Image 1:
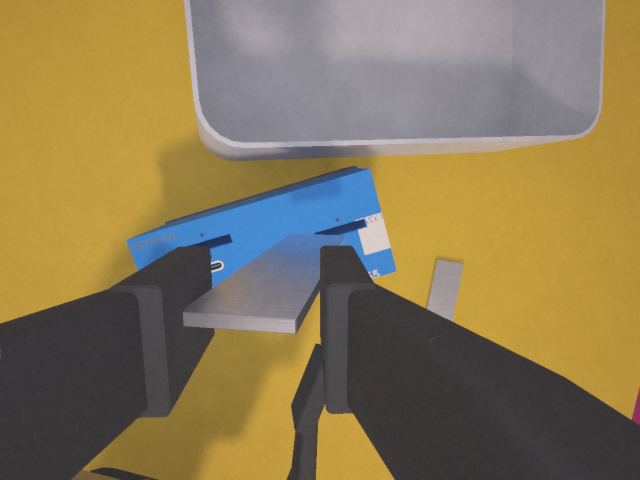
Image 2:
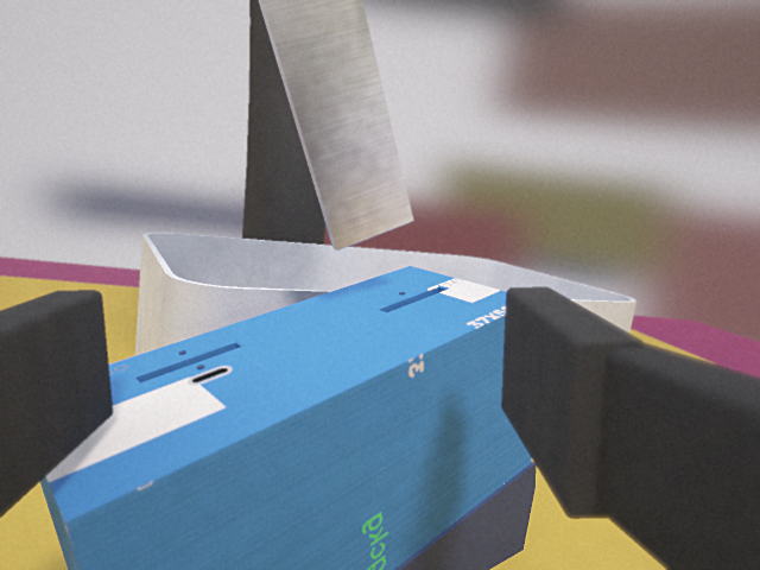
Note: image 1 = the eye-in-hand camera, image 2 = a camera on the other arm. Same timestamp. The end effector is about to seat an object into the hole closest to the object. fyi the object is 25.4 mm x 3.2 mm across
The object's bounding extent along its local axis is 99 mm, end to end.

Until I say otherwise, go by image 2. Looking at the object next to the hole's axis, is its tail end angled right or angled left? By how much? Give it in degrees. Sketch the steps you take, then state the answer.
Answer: Tip at [374, 234]
50 mm back along its center line: [326, 55]
If it were straight, that would be at [361, 50]
The difference has a component of 34.4 px left
At about 3.83 px/mm, that's 34.4 / 3.83 = 9.0 mm
Its tail end leans asin(9.0 / 50) = 10° that way, so its tip points right
Answer: 10° left

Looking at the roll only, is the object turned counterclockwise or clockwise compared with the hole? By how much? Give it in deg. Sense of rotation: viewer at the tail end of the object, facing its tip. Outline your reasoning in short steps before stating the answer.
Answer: Across its tip, its midline runs from [335, 249] to [411, 220]
Matched to the hole, that would run from [341, 252] to [404, 218]
So it's rolled about 16° clockwise
Answer: 16° clockwise

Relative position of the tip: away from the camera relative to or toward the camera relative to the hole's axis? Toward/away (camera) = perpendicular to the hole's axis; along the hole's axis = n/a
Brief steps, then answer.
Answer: Tip at [374, 234], hole at [414, 297]
Gap along the axis ≈ 22.4 mm
Pushed straight in, it lands at [379, 305]
Its miss has a component of 5.8 px toward the camera
Scale that way ≈ 1.16 px/mm
Offset = 5.8 / 1.16 = 5.0 mm
Answer: Toward

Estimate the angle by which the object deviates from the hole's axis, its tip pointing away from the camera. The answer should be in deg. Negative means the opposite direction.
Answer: 5

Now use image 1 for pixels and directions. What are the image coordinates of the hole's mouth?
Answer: [340, 230]

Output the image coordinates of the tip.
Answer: [317, 238]

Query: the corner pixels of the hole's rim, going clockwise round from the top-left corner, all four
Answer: [314, 233], [364, 218], [366, 226], [316, 241]

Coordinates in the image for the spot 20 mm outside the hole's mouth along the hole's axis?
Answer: [343, 237]

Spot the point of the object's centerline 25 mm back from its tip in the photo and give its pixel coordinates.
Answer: [306, 249]

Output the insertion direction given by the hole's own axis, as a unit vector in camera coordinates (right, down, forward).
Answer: [-0.03, -0.19, 0.98]

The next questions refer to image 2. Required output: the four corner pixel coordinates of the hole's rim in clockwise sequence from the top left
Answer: [377, 308], [438, 285], [448, 288], [387, 311]

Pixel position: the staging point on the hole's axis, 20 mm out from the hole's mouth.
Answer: [411, 236]

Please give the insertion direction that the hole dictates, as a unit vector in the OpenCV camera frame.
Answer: [0.06, 0.94, 0.32]

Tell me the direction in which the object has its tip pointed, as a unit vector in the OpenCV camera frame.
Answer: [0.24, 0.89, 0.39]

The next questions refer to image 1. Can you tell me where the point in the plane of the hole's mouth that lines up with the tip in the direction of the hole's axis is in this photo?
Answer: [316, 230]
